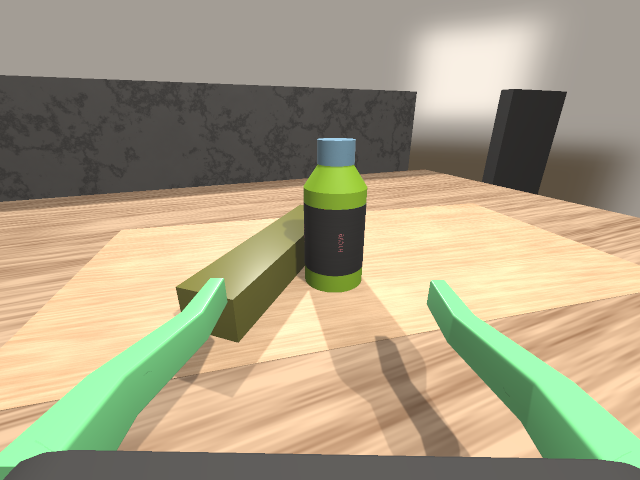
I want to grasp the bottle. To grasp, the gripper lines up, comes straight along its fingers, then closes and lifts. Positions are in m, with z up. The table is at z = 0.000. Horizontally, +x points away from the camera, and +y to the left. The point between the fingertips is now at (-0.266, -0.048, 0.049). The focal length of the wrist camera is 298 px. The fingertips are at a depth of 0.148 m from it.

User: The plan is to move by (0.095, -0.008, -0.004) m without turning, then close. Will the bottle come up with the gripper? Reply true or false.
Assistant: true

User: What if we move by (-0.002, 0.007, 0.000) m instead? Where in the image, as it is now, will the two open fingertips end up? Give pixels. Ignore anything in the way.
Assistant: (210, 293) and (415, 295)

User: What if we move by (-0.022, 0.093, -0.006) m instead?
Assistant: (0, 327) and (229, 330)
